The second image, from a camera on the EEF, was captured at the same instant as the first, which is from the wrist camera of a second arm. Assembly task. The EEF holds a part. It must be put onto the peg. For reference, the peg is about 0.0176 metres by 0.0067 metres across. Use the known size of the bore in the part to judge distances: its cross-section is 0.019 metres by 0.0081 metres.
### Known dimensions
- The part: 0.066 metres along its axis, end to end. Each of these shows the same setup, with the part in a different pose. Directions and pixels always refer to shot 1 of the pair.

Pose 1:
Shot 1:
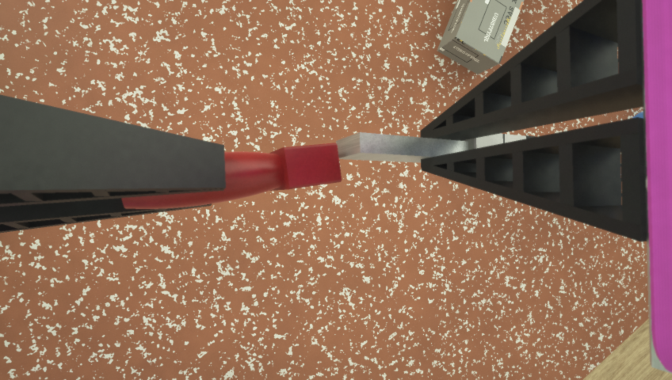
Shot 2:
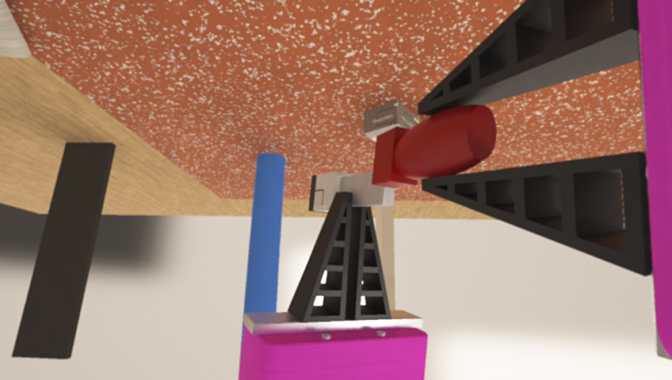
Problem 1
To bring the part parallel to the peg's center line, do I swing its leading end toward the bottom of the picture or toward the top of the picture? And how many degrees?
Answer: 8 degrees down
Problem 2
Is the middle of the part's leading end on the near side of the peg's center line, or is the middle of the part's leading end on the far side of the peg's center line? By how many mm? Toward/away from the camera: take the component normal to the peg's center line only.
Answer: 10.8 mm to the far side
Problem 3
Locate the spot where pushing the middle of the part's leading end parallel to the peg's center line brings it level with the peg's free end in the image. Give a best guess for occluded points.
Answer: (332,165)
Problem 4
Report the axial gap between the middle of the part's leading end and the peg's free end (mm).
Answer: 3.1

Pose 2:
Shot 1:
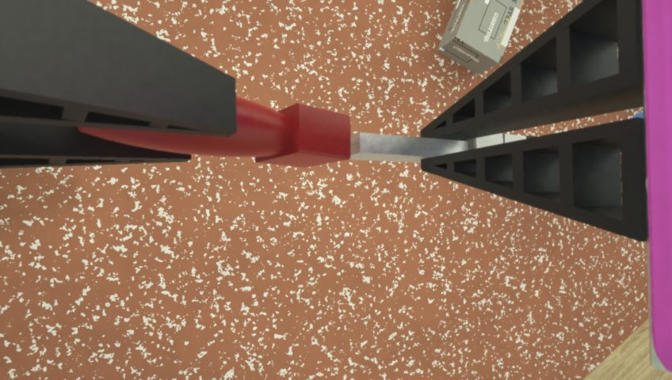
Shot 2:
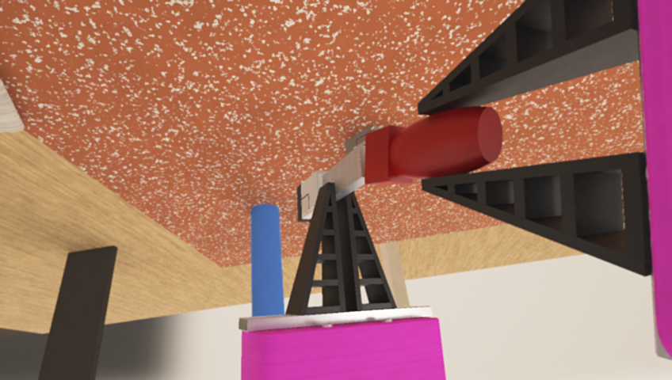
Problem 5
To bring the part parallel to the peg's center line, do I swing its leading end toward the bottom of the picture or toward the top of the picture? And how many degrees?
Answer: 4 degrees up
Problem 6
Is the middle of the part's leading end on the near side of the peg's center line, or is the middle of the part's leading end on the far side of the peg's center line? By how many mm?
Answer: 2.9 mm to the near side
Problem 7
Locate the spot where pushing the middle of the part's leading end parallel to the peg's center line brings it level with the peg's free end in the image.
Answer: (351,145)
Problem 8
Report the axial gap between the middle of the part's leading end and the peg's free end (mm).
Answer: 9.5

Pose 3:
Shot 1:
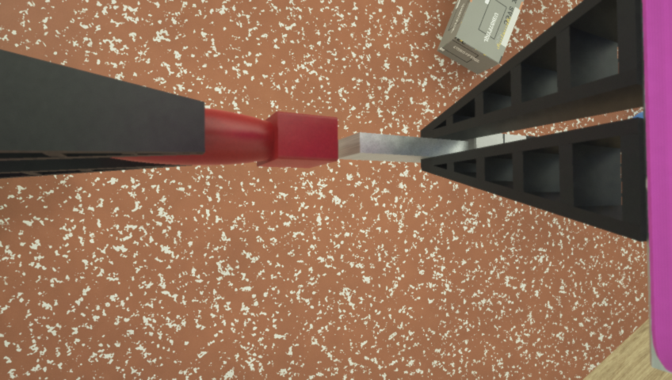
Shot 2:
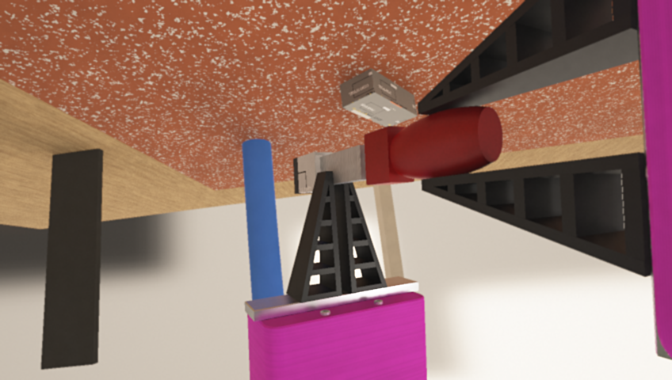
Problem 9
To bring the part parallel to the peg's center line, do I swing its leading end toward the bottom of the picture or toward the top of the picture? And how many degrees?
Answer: 0 degrees
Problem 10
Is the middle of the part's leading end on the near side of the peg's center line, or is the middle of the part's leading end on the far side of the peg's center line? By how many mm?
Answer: 0.0 mm
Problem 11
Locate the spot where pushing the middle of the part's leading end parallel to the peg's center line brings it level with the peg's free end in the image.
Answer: (347,146)
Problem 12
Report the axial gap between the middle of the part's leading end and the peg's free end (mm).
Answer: 9.5

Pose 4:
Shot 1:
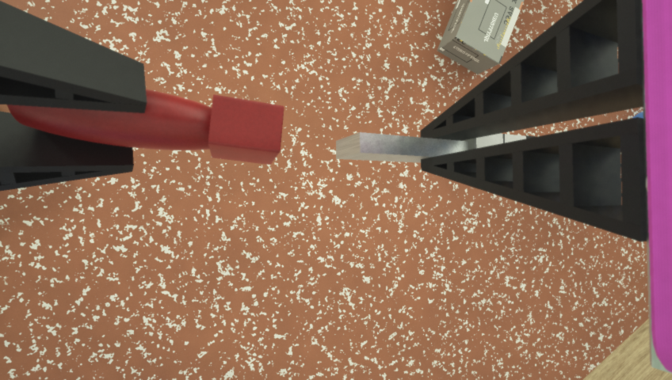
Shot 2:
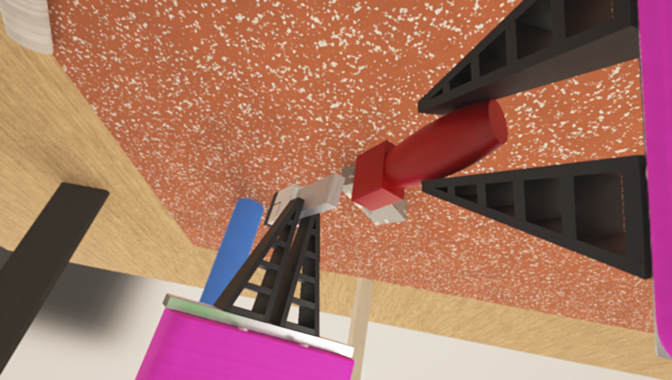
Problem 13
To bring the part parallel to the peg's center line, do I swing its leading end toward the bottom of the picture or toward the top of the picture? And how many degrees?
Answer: 4 degrees up
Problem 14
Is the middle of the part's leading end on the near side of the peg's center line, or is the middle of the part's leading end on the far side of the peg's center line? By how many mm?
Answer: 1.3 mm to the near side
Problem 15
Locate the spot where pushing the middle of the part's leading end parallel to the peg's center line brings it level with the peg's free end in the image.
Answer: (349,143)
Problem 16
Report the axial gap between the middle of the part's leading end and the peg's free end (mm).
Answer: 25.6
